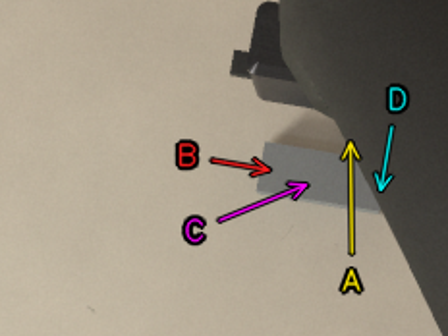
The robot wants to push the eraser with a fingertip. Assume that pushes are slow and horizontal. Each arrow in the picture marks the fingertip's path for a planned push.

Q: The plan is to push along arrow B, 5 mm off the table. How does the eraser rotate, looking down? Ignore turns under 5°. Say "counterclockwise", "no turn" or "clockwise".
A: no turn
